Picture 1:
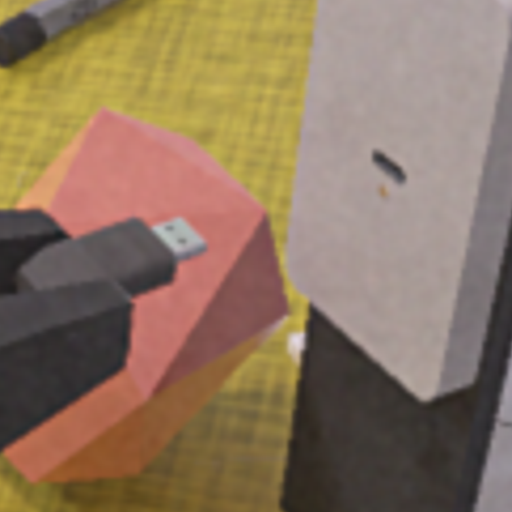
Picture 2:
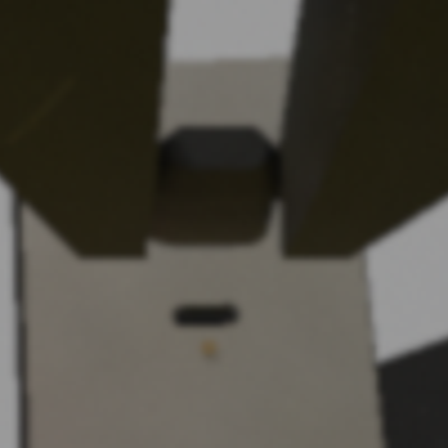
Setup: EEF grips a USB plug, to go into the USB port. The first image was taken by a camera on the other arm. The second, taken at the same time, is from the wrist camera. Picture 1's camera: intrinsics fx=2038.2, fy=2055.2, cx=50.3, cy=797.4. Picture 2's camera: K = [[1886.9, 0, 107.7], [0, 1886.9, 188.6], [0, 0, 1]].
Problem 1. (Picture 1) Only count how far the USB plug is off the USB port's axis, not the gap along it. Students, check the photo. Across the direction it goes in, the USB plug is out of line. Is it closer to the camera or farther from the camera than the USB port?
Farther
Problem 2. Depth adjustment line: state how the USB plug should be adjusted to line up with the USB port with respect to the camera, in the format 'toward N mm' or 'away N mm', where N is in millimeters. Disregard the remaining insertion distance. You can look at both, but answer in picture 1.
toward 3 mm
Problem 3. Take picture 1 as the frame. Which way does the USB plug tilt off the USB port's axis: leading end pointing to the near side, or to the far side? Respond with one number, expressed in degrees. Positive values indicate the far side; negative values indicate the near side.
-2
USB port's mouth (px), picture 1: (388, 166)
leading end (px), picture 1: (193, 235)
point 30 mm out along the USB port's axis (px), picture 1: (233, 217)
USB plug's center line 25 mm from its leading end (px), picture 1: (54, 285)
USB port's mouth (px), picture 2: (206, 315)
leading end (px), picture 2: (203, 239)
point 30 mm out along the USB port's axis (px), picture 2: (219, 234)
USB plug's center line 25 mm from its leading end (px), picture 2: (215, 161)
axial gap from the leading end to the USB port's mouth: 36 mm
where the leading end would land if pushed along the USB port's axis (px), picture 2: (190, 335)
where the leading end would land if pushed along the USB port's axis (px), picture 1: (377, 174)
